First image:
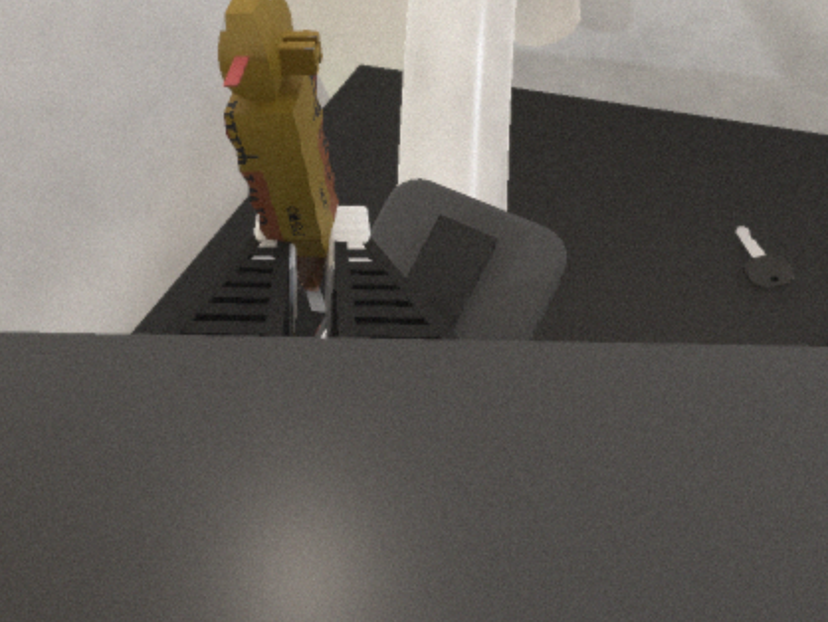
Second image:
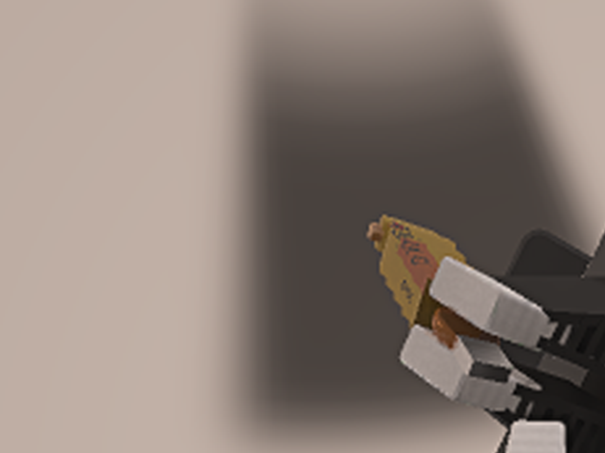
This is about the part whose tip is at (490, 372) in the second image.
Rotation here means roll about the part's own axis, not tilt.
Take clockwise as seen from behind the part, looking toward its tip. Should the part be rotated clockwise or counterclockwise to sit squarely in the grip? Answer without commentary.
counterclockwise

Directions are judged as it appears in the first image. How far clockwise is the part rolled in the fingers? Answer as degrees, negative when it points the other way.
10

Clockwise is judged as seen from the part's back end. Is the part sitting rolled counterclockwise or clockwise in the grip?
clockwise

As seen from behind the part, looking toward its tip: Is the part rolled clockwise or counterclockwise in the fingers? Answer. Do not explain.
clockwise
